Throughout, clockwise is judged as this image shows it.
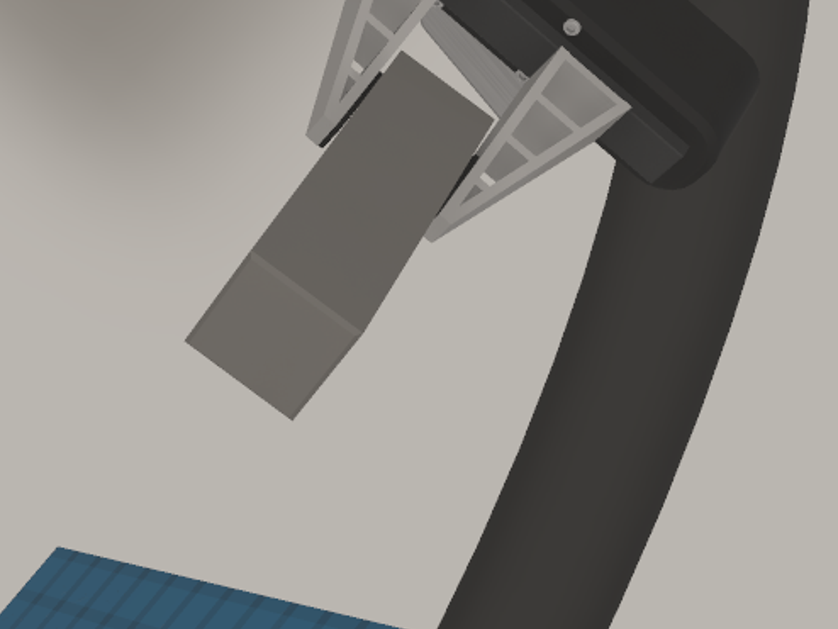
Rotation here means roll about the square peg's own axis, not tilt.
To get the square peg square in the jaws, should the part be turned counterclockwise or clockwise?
Clockwise

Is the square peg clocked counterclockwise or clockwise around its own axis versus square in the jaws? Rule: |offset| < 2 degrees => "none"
Counterclockwise
